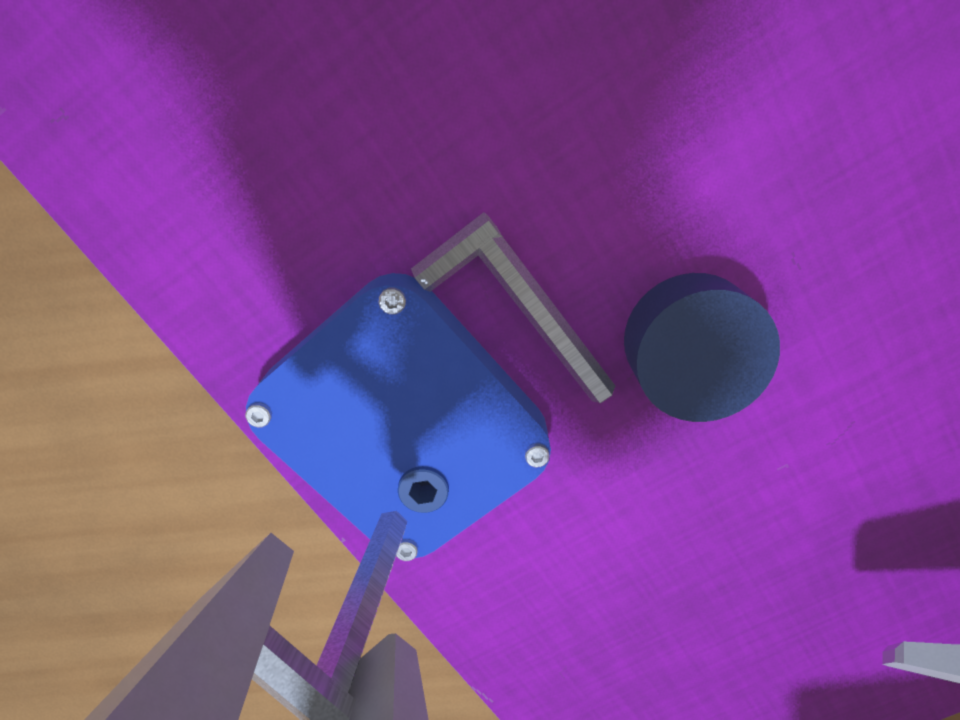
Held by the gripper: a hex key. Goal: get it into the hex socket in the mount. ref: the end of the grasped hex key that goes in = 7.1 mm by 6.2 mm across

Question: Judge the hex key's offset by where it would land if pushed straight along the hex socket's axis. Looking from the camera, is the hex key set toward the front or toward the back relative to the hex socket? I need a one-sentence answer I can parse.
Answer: It is set toward the front.

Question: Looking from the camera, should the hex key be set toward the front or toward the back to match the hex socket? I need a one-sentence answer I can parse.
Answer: It should be set toward the back.

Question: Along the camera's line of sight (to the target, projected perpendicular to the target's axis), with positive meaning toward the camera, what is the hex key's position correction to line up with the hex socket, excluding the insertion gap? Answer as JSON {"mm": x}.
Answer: {"mm": -2.2}

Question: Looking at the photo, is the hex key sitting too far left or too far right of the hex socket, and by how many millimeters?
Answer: Too far left, 5.7 mm

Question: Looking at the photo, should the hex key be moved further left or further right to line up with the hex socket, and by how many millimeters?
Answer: Further right, 5.7 mm

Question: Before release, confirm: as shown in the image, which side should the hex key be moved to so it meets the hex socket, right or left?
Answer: Right

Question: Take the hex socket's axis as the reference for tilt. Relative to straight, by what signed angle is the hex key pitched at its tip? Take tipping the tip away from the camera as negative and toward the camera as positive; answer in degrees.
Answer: -3°

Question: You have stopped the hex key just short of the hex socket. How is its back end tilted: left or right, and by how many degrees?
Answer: Left, 5°

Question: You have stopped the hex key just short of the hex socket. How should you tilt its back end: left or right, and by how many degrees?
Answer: Right, 5°
